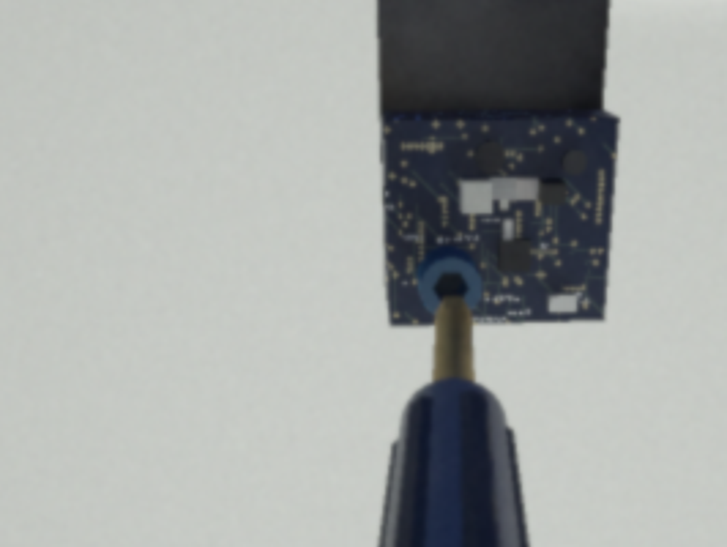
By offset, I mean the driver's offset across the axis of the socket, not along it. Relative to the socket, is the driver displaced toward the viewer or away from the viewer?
Away from the viewer
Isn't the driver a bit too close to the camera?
No
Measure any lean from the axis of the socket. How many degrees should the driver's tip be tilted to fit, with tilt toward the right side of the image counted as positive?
-5°
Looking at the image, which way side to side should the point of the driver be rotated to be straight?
Left
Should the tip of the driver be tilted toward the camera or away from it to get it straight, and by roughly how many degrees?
Toward the camera, 2°
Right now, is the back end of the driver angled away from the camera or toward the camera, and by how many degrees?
Toward the camera, 2 degrees
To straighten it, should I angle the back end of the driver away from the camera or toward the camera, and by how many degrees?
Away from the camera, 2 degrees
